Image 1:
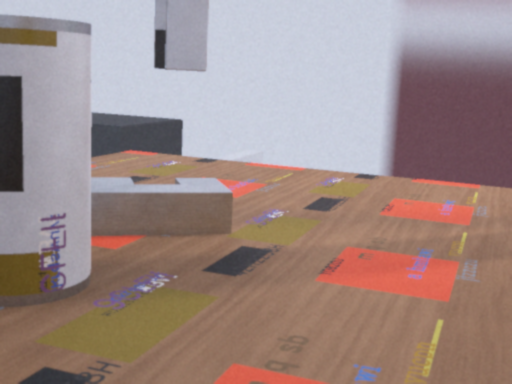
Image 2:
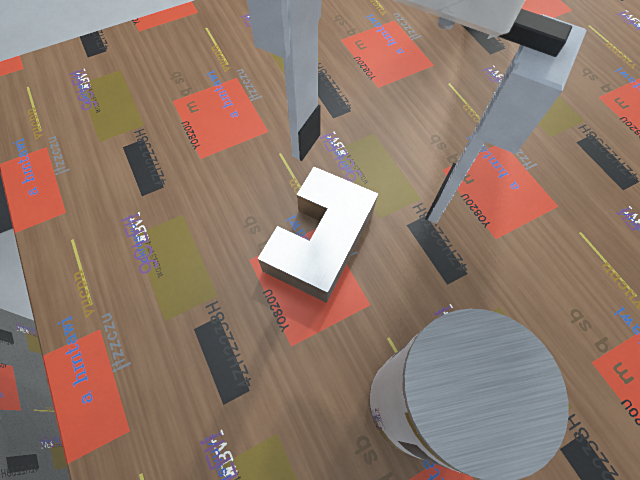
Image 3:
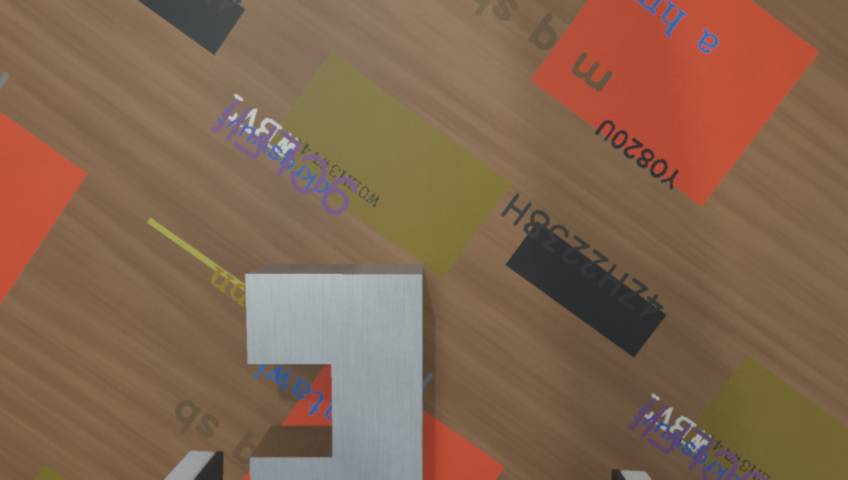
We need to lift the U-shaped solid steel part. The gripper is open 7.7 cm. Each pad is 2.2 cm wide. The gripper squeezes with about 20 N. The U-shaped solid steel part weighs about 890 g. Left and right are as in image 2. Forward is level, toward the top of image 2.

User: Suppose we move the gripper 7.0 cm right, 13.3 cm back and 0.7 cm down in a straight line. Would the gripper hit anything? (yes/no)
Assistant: yes
